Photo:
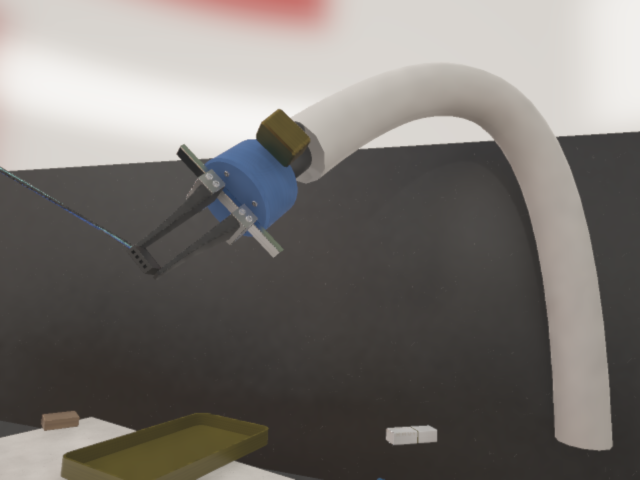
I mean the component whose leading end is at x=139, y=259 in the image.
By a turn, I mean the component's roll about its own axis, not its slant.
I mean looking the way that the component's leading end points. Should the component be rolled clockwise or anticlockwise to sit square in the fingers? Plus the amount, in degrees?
clockwise, 5 degrees
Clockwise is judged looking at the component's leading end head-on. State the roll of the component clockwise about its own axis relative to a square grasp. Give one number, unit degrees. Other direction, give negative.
+5
